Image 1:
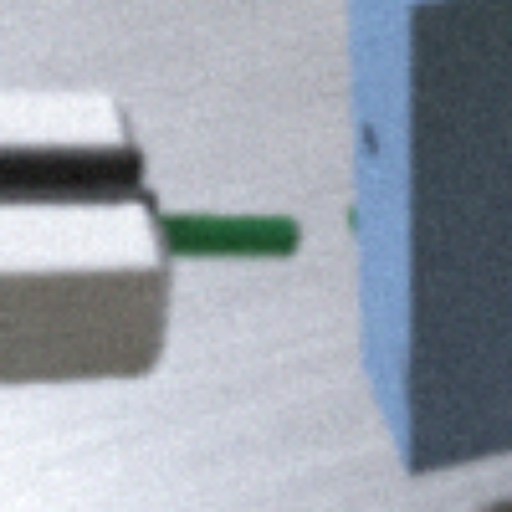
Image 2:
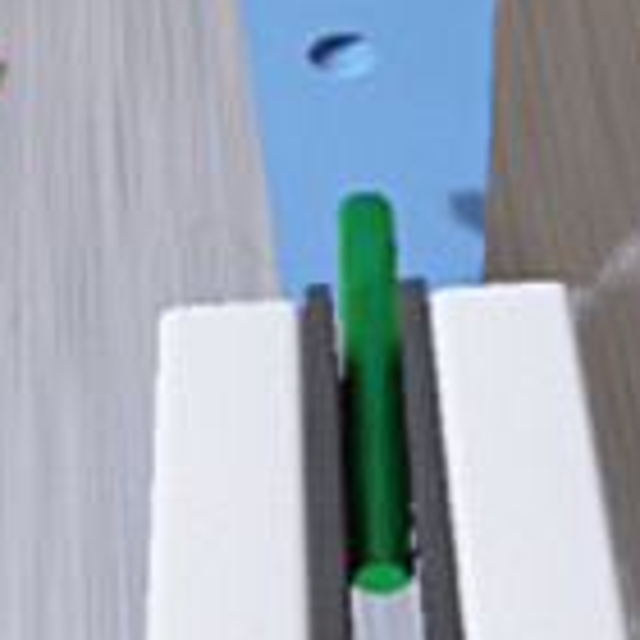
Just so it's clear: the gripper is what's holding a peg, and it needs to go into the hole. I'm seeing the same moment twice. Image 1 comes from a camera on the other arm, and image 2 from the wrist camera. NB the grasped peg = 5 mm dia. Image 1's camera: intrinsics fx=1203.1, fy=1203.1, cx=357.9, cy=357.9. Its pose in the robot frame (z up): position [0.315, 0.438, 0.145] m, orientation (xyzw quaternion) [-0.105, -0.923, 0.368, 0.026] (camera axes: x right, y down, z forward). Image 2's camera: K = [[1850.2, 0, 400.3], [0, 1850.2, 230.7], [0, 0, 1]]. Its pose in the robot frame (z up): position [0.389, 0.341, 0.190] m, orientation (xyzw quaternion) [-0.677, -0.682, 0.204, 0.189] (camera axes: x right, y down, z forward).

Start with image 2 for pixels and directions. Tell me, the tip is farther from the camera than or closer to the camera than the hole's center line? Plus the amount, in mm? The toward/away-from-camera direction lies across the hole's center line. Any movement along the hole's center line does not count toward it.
9.1 mm farther
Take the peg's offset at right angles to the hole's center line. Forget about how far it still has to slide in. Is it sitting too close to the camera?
No
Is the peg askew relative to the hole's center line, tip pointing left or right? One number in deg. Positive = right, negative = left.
1
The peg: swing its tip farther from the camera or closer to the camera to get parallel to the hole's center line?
closer
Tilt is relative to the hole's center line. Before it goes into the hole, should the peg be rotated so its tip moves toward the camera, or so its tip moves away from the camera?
It should be rotated so its tip moves toward the camera.
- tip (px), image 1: [296, 237]
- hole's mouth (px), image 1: [372, 149]
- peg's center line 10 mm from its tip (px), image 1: [209, 236]
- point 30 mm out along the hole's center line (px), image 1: [101, 206]
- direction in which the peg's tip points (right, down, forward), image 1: [0.93, -0.03, 0.36]
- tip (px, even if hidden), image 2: [365, 207]
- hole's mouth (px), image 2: [342, 55]
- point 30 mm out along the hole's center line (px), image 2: [361, 366]
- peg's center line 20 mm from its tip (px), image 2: [372, 375]
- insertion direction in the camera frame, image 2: [-0.07, -0.84, 0.53]
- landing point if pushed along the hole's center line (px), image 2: [359, 117]
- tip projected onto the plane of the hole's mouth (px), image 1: [376, 219]
